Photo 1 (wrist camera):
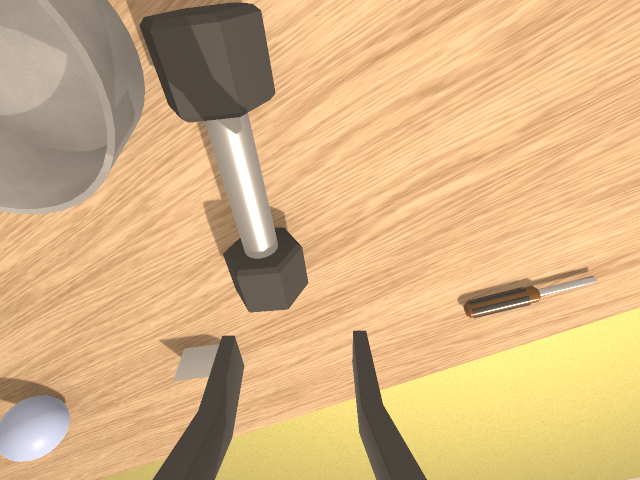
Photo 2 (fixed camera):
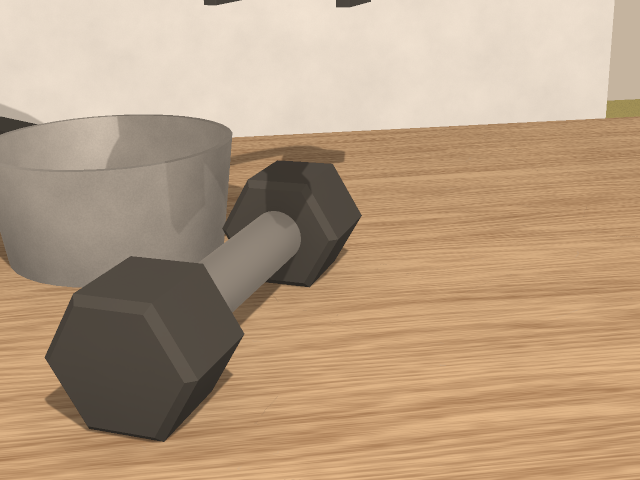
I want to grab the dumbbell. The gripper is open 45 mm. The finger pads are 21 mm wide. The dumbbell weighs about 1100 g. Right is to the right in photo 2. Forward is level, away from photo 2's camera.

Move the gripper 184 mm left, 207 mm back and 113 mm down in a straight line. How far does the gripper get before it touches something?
All the way
